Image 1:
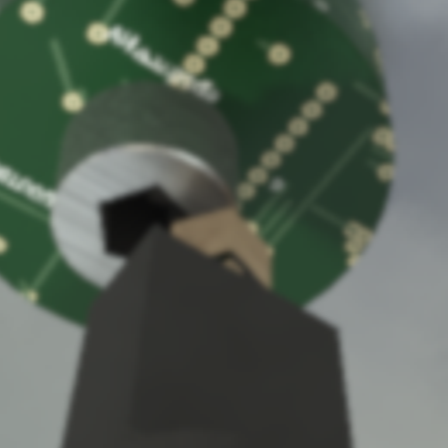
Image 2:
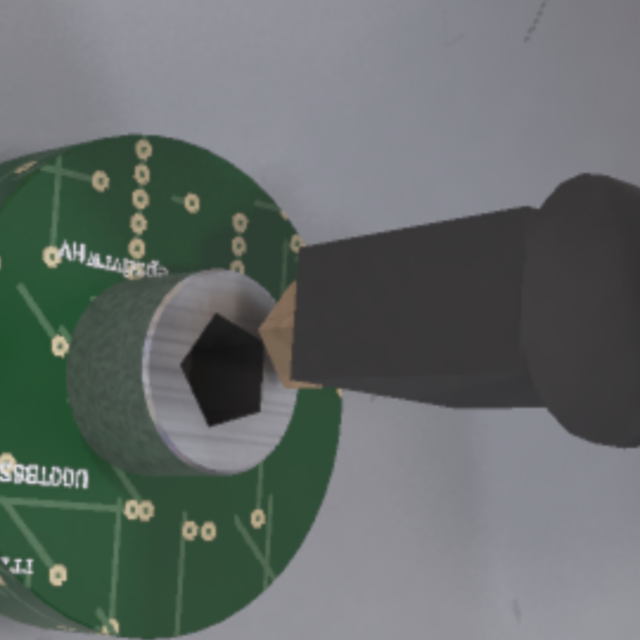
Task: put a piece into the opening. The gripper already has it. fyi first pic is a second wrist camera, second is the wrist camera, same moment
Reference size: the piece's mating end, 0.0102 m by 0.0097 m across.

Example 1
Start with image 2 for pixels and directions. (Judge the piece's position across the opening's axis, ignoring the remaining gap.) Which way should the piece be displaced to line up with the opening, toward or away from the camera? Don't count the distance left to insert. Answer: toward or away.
toward
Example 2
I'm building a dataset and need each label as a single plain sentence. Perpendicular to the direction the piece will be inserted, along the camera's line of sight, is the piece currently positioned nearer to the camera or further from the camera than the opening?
It is positioned further from the camera.
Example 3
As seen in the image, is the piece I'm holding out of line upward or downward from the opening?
upward
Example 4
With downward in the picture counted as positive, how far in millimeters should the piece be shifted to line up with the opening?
+3 mm
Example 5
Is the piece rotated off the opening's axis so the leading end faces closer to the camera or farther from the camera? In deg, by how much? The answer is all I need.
Farther, 1 degree
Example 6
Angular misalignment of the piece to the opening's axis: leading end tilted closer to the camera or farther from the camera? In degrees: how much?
Farther, 1 degree
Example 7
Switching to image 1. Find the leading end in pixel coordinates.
(217, 247)
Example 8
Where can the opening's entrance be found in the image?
(145, 227)
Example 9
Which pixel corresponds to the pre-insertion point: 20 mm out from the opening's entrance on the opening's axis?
(135, 361)
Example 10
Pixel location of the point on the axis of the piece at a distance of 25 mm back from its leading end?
(210, 422)
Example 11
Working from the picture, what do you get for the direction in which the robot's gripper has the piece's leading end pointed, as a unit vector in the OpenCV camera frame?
[0.03, -0.74, 0.67]
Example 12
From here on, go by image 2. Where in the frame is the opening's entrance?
(226, 371)
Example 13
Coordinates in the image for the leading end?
(298, 337)
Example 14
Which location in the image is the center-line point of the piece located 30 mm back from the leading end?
(543, 317)
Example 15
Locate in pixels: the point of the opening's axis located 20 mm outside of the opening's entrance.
(381, 363)
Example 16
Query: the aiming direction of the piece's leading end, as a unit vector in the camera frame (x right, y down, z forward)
[-0.71, 0.04, 0.70]
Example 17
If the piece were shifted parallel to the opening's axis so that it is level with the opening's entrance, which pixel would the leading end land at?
(278, 339)
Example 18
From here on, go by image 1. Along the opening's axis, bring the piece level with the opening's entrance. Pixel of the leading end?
(217, 230)
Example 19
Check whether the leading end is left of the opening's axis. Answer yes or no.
No
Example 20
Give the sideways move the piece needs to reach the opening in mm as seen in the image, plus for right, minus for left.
-7 mm
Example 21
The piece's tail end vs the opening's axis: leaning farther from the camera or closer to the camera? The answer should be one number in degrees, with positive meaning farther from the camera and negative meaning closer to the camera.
-1
